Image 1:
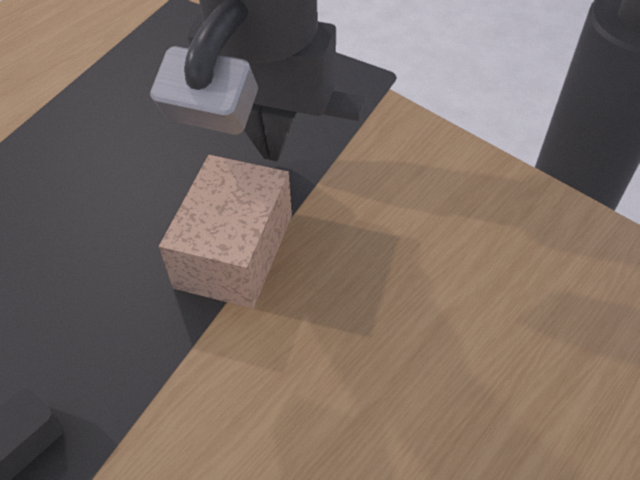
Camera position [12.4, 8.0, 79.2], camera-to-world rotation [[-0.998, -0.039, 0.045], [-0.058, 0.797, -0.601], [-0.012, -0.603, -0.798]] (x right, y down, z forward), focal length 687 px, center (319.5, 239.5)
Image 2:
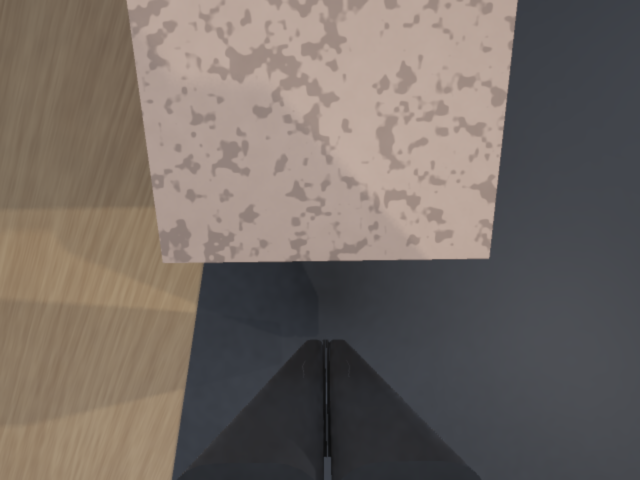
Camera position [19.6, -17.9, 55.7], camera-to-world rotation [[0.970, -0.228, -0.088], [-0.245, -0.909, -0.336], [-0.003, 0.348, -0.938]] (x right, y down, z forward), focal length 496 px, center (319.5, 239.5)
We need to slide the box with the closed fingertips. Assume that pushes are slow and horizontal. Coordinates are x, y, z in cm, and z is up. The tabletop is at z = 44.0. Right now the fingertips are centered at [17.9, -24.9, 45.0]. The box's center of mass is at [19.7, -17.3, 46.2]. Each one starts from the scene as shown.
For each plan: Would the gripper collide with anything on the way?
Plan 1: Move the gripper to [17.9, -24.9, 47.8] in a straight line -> No.
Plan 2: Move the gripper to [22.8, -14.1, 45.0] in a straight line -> Yes.
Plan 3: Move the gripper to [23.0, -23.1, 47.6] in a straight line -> No.
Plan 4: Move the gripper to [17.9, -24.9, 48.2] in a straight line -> No.
